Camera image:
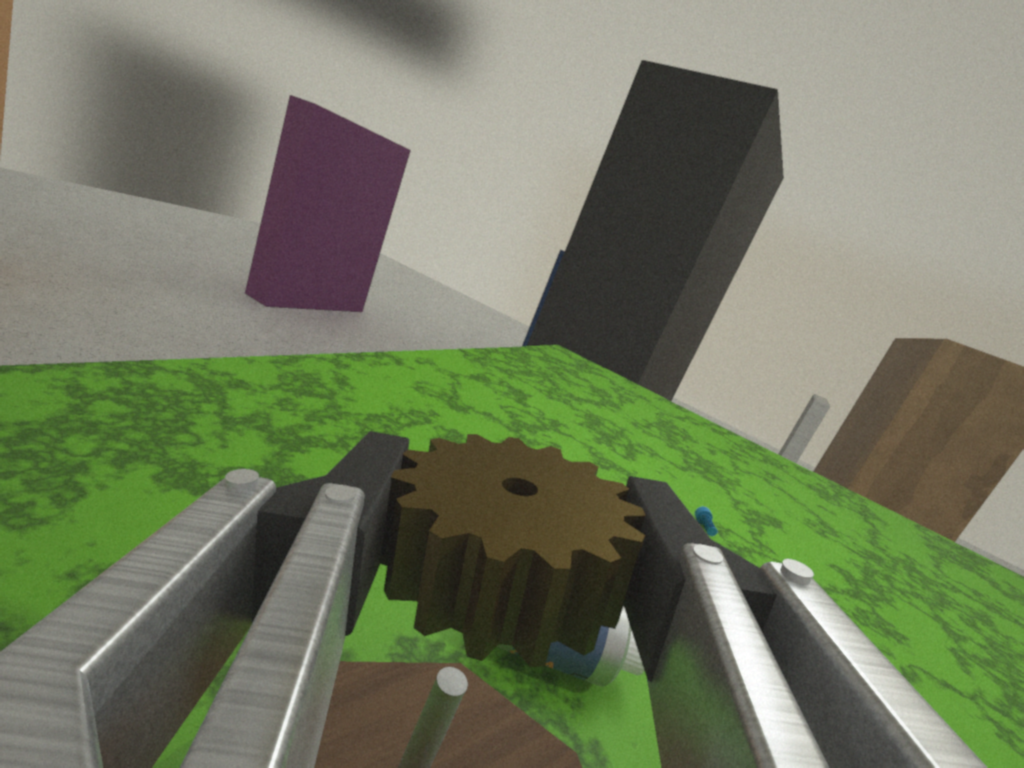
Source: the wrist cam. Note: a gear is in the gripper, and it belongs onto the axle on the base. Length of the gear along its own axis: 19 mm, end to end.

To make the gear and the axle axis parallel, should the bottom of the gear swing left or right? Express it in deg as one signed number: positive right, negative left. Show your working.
Bottom at (502, 567)
10 mm back along its center line: (511, 525)
If it were straight, that would be at (519, 528)
The difference has a component of 8.8 px left
At about 5.05 px/mm, that's 8.8 / 5.05 = 1.7 mm
Its top leans asin(1.7 / 10) = 10° that way, so its bottom points right
So: -10
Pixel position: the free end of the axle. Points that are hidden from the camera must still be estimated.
(452, 680)
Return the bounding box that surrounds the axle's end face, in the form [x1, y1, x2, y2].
[437, 667, 467, 695]
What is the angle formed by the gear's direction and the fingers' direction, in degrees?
90°
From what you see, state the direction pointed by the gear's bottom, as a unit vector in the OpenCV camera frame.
[-0.19, 0.94, 0.28]
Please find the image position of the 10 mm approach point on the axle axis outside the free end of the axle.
(467, 647)
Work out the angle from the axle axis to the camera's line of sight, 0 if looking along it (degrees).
44°
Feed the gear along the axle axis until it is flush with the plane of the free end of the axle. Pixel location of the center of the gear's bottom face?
(452, 680)
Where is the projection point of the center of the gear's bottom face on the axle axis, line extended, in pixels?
(502, 568)
